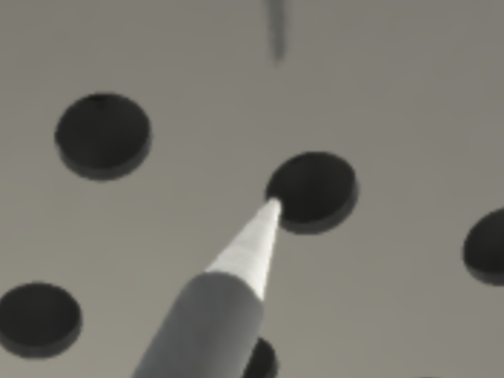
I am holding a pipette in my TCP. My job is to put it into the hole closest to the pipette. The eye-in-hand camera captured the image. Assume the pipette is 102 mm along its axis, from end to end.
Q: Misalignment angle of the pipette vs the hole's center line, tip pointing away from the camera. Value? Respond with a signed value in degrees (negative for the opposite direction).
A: +16
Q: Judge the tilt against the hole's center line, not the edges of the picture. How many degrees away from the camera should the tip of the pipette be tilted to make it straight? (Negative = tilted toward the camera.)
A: -16°
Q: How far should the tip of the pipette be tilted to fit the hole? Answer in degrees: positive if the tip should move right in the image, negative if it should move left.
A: -13°
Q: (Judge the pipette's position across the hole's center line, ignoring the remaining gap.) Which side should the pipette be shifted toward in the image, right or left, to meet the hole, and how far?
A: Right, 5.8 mm
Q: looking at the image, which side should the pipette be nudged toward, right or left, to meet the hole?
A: right
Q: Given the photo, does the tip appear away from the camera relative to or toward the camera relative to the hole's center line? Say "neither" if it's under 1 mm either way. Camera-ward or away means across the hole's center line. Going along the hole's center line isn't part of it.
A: toward
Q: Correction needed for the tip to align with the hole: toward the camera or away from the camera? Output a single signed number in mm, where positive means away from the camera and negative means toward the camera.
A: +7.1
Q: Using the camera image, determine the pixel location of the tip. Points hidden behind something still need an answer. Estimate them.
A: x=273, y=205
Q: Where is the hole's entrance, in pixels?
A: x=312, y=194
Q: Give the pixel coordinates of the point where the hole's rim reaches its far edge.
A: x=324, y=232
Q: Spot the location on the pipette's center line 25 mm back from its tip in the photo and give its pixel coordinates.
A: x=244, y=263
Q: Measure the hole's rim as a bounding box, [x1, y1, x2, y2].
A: [264, 151, 359, 235]
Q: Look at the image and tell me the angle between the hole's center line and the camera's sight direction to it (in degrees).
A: 31
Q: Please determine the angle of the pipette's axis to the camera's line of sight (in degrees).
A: 19
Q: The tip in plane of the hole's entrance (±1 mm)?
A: no
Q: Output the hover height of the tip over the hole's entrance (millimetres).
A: 11.6
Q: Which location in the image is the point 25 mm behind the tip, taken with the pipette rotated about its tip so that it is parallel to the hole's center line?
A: x=301, y=299
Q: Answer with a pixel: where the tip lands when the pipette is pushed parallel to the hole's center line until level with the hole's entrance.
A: x=261, y=166
